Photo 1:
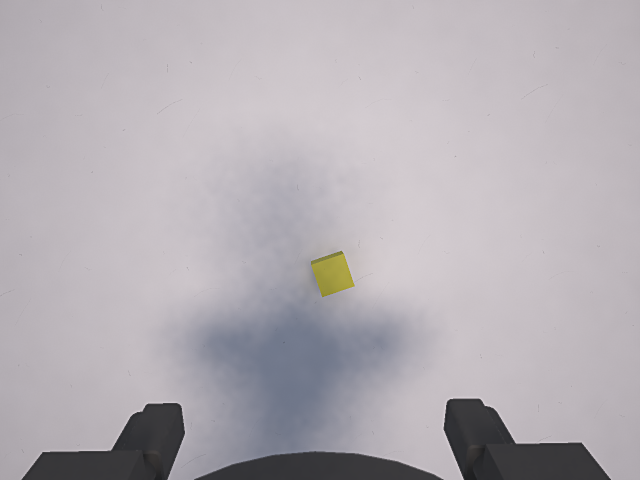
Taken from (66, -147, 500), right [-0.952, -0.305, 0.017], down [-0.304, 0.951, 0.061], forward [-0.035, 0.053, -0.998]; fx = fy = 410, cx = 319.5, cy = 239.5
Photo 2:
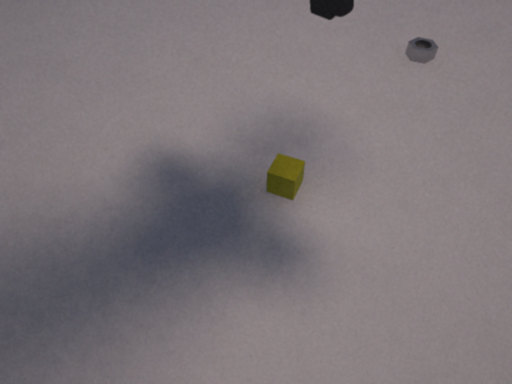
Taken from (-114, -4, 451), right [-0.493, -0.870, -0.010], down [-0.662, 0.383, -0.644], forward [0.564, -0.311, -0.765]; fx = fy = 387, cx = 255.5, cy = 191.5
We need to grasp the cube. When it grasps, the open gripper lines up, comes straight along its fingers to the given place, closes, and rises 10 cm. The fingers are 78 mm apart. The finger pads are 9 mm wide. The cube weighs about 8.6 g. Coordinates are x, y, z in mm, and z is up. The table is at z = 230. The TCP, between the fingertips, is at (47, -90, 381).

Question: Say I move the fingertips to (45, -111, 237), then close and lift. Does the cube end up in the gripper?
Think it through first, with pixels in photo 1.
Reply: Open fingertips: (266, 278) and (387, 277)
Their height above the table: 7 mm
Way in: clear.
The fingers overlap it by 16 mm from their tips.
Width at the pads: 23 mm
Once gripped, the pads press on it about 5° from head-on.
Weight: about 8.6 g
Center of mass: (332, 273)
The pads can hold that.
Answer: Yes

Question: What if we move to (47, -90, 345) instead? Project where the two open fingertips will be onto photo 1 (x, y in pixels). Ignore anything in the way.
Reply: (213, 372) and (414, 369)

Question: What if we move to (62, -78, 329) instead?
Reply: (181, 375) and (364, 372)

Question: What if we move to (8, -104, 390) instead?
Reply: (325, 427) and (603, 423)

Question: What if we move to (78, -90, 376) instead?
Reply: (93, 382) and (347, 378)
